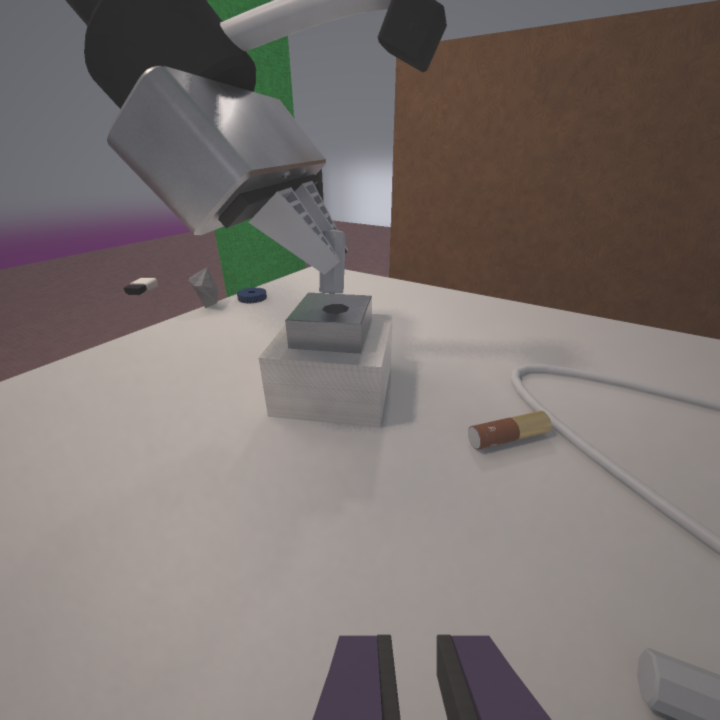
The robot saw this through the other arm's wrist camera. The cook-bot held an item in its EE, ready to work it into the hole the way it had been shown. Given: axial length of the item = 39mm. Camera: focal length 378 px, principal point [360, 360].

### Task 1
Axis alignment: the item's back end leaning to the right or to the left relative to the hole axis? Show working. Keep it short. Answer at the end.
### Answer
Tip at [331, 293]
30 mm back along its center line: [332, 246]
If it were straight, that would be at [329, 246]
The difference has a component of 3.6 px to the right
At about 1.58 px/mm, that's 3.6 / 1.58 = 2.3 mm
Its back end leans asin(2.3 / 30) = 4° that way, so its tip points to the left
So: Right

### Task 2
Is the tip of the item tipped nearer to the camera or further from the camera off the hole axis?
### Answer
Nearer

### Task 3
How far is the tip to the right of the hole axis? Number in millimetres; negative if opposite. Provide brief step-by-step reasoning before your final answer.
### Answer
Tip at [331, 293], hole at [335, 308]
Gap along the axis ≈ 8.7 mm
Pushed straight in, it lands at [332, 305]
Its miss has a component of 3.4 px to the left
Scale that way ≈ 1.51 px/mm
Offset = 3.4 / 1.51 = 2.3 mm
So: -2.3

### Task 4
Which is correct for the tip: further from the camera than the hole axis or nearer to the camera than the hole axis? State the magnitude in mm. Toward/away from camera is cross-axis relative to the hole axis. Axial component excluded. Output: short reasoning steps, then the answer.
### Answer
Tip at [331, 293], hole at [335, 308]
Gap along the axis ≈ 8.7 mm
Pushed straight in, it lands at [332, 305]
Its miss has a component of 3.3 px further from the camera
Scale that way ≈ 0.56 px/mm
Offset = 3.3 / 0.56 = 5.9 mm
So: 5.9 mm further
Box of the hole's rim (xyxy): [322, 303, 348, 313]
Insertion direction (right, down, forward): [0.01, 0.87, 0.50]
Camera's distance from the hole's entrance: 25.1 cm
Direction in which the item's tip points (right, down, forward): [-0.04, 0.99, 0.15]
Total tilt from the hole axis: 22 deg
